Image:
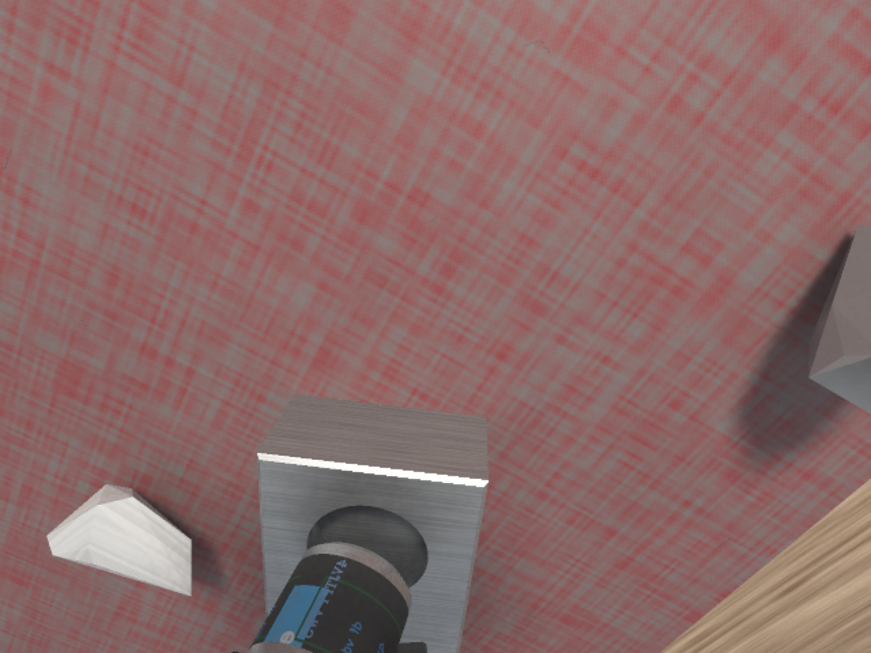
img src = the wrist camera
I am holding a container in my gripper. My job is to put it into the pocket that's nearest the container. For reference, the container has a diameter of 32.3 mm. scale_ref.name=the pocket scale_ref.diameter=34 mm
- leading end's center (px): (358, 577)
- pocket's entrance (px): (367, 553)
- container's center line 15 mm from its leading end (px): (333, 632)
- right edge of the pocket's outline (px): (426, 566)
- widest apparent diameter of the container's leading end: 103 px
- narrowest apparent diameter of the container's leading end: 54 px
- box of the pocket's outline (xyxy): [307, 505, 428, 596]
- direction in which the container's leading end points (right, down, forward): [0.28, -0.50, 0.82]
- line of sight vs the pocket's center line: 49°
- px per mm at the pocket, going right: 3.6
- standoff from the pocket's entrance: 3.8 mm
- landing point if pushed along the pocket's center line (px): (361, 565)
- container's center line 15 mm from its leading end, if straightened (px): (345, 629)
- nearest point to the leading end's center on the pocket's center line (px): (364, 564)
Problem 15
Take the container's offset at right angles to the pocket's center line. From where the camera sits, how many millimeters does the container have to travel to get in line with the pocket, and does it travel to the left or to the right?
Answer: 0.7 mm, to the right
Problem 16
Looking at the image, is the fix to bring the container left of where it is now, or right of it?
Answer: The fix is to bring it right.
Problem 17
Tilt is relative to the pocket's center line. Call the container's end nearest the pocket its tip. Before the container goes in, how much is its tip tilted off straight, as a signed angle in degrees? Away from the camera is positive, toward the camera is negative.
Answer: -11°
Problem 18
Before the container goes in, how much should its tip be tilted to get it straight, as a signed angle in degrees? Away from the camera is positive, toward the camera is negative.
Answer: +11°
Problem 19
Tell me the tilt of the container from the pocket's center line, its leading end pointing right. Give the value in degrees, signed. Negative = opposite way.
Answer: 10
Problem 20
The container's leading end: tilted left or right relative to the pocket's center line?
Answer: right
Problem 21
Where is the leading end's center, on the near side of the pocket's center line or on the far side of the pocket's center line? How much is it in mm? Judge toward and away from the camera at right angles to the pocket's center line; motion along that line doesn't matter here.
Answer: far side, 5.0 mm
